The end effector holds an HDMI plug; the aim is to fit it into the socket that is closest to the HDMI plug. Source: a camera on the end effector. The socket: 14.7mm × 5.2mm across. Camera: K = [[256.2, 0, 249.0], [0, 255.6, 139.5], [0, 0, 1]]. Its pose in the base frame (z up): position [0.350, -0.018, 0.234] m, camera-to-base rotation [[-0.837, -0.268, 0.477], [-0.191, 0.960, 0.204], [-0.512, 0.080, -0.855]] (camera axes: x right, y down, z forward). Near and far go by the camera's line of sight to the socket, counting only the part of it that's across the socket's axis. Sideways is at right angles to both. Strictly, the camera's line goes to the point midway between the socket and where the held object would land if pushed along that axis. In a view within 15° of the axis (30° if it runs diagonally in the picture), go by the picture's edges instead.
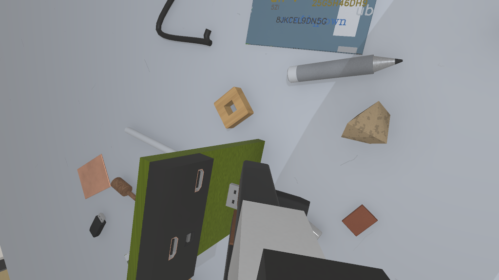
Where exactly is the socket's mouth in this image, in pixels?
(199, 180)
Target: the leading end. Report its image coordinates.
(228, 193)
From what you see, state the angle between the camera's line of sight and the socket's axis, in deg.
54.6 degrees
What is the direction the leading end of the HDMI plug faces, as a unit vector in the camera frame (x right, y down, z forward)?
[-0.93, -0.23, 0.27]
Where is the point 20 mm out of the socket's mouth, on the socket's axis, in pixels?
(224, 191)
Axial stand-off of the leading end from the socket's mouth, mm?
24 mm
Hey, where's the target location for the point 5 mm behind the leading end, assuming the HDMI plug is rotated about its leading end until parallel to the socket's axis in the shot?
(235, 196)
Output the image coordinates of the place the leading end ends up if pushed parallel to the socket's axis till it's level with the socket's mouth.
(199, 180)
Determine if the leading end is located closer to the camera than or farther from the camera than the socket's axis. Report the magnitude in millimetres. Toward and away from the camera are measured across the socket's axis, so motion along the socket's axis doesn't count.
0 mm
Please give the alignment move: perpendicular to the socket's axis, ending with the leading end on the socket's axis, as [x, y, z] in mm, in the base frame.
[0.0, 0.0, 0.0]
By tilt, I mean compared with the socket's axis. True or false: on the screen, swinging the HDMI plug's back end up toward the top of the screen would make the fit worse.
True
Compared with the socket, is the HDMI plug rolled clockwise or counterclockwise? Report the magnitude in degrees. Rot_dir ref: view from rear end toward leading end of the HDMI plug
clockwise, 1.1 degrees
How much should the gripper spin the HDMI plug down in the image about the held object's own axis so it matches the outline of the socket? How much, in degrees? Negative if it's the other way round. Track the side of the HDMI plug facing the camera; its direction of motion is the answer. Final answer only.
1.1
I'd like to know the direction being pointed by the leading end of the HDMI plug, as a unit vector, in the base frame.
[0.97, 0.01, 0.23]
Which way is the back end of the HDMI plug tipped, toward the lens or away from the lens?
Away from the lens
